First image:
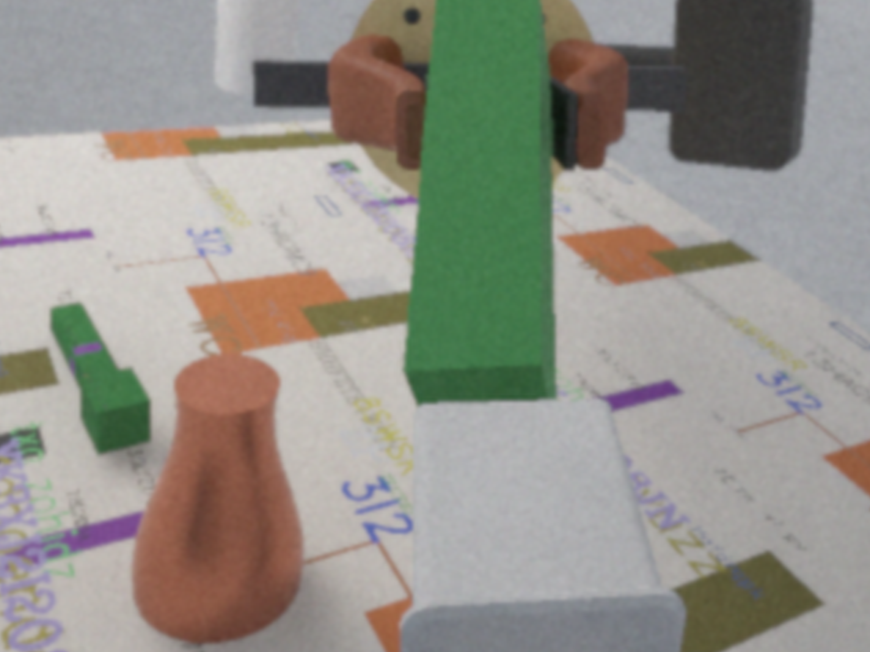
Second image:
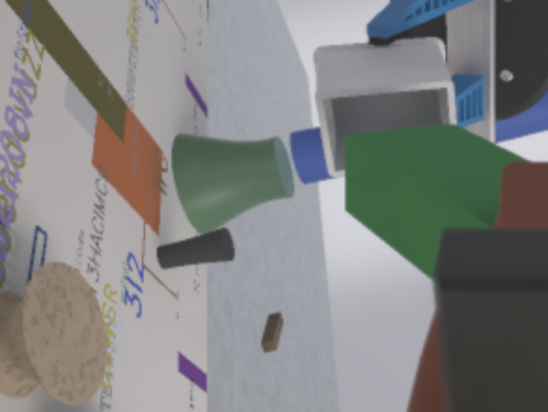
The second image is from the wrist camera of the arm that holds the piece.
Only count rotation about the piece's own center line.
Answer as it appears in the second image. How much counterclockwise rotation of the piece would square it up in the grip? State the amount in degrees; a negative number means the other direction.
11
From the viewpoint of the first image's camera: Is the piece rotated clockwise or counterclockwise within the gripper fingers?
Counterclockwise
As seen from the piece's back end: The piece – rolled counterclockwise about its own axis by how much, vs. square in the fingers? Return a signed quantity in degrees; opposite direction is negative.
-11
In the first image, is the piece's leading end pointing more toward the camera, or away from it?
Toward
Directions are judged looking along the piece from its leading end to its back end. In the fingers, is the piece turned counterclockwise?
Yes
